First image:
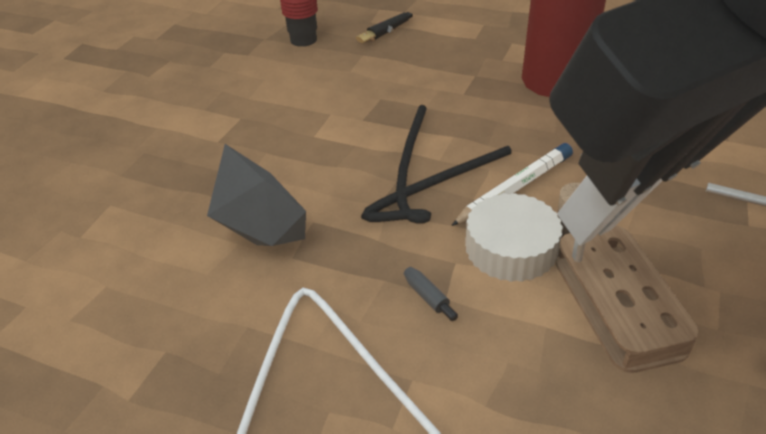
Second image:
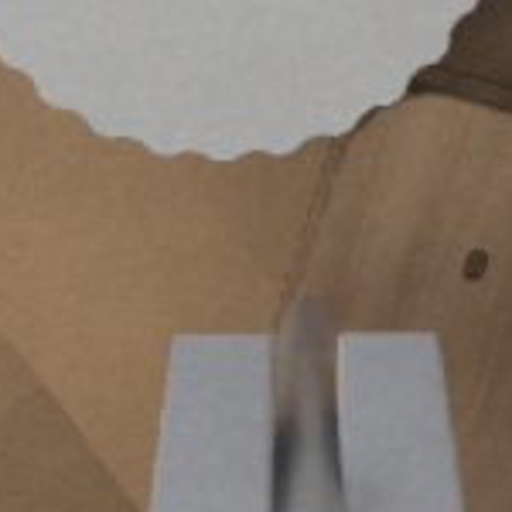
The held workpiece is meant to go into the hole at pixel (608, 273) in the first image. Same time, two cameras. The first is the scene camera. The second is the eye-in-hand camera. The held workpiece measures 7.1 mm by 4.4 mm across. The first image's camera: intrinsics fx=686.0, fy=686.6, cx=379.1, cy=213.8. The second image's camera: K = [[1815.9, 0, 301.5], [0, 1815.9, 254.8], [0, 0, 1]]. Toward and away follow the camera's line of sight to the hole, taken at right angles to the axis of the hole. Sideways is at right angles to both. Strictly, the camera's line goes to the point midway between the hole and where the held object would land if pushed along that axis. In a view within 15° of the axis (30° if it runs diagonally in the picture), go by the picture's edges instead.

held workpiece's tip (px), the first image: [577, 257]
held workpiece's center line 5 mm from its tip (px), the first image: [578, 251]
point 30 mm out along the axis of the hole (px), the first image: [619, 234]
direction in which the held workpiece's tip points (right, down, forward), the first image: [0.05, 0.74, 0.67]
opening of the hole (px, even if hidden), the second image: [418, 429]
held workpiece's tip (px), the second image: [303, 330]
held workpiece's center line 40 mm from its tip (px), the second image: [307, 483]
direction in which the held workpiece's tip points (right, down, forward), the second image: [-0.01, -0.26, 0.96]
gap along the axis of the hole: 7 mm
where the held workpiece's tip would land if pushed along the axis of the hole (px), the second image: [302, 308]
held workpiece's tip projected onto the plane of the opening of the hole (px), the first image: [575, 266]
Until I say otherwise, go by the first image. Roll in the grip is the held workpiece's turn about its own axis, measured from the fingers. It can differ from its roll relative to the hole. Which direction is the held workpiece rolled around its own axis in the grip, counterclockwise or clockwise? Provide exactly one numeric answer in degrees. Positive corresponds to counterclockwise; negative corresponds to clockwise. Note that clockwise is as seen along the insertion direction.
-20
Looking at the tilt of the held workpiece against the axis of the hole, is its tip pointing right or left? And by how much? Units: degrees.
right, 1 degree
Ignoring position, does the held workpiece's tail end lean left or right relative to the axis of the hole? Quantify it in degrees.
left, 1 degree
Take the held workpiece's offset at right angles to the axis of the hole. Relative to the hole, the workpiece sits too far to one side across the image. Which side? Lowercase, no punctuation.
left
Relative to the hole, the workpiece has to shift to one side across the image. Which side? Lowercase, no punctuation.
right
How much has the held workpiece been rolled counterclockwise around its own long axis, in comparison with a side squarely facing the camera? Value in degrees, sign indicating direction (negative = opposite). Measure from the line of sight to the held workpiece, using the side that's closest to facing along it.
30
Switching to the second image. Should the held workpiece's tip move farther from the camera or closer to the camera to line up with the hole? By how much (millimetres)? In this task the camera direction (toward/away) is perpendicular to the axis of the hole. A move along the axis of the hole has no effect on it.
farther, 15 mm
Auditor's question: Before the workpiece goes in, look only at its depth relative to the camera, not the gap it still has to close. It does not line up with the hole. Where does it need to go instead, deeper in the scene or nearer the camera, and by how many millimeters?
Deeper in the scene, 15 mm
